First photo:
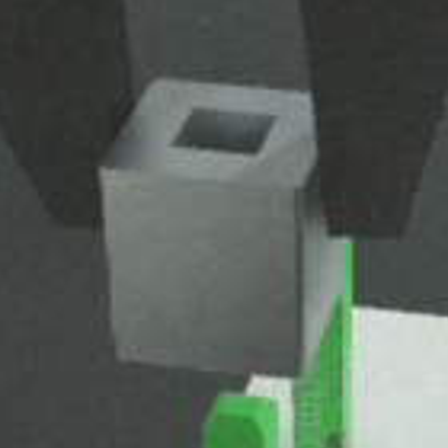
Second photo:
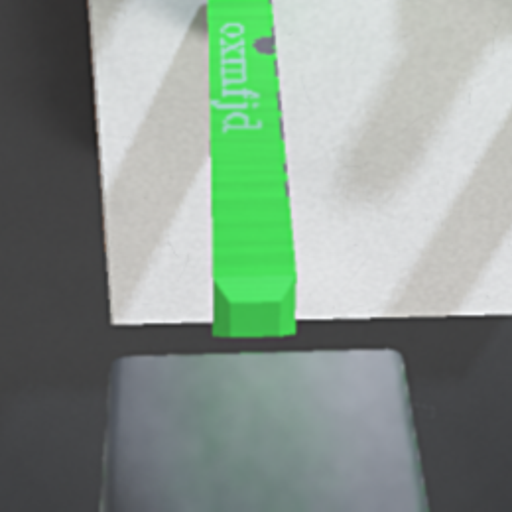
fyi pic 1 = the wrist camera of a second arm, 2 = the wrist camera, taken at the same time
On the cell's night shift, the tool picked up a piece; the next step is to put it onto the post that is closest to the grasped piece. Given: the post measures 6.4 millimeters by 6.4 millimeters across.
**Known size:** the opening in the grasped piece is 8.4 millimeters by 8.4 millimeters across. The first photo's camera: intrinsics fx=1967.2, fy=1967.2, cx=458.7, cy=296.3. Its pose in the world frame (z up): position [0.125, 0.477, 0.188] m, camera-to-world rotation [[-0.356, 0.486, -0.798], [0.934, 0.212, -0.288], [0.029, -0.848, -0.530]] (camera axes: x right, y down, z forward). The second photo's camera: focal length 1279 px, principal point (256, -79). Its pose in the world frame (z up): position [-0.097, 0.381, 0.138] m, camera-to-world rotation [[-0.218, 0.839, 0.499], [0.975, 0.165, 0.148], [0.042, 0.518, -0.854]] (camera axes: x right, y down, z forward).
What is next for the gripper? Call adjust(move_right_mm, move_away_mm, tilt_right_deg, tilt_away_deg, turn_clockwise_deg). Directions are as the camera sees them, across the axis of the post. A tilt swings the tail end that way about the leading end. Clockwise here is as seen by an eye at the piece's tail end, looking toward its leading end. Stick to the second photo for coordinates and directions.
adjust(0.4, -0.4, 0, 0, 0)

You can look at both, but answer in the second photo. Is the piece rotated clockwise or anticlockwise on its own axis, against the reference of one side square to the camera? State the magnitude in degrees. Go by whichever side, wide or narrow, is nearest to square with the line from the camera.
2° clockwise
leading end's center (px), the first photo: (232, 320)
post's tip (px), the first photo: (240, 404)
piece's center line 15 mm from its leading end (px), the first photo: (227, 188)
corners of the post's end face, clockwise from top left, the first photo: (227, 392), (262, 396), (253, 416), (217, 412)
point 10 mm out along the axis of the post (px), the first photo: (237, 322)
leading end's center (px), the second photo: (255, 444)
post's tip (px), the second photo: (255, 319)
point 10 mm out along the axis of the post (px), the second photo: (261, 433)
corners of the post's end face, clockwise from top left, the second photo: (230, 302), (280, 301), (279, 335), (230, 337)
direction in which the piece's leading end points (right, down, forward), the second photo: [-0.04, -0.52, 0.85]
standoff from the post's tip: 10.6 mm
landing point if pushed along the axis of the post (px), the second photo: (249, 323)
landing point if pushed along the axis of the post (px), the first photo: (235, 406)

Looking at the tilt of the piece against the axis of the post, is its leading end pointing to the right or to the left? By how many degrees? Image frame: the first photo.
0°
